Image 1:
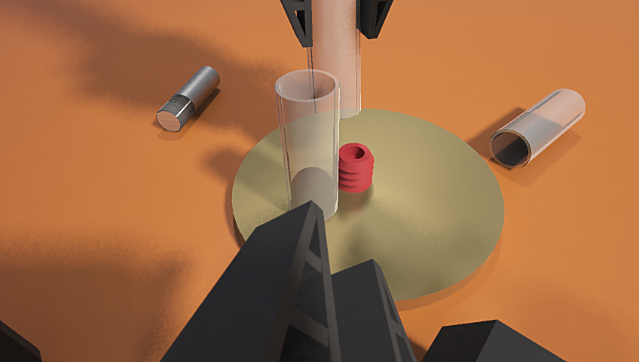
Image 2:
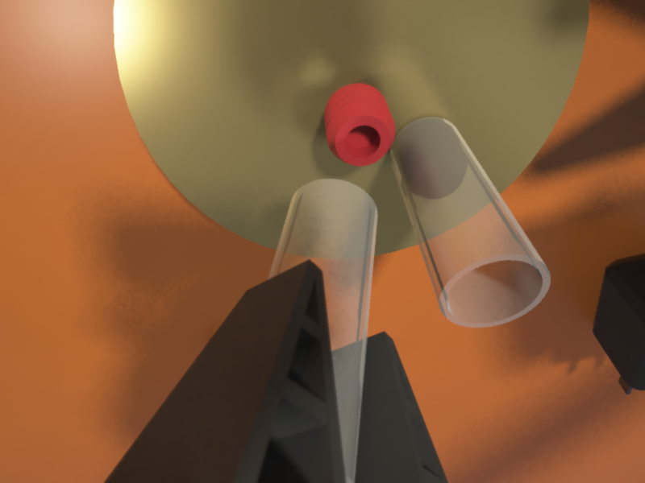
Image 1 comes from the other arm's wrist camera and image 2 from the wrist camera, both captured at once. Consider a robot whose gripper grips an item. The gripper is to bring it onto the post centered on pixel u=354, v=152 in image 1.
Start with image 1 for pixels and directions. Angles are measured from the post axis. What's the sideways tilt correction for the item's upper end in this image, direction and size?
Right, 3°
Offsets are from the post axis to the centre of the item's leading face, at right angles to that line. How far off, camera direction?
10 mm too far from the camera.
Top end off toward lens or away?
away
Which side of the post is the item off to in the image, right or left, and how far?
Left, 8 mm
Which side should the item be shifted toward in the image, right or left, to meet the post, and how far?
Right, 8 mm
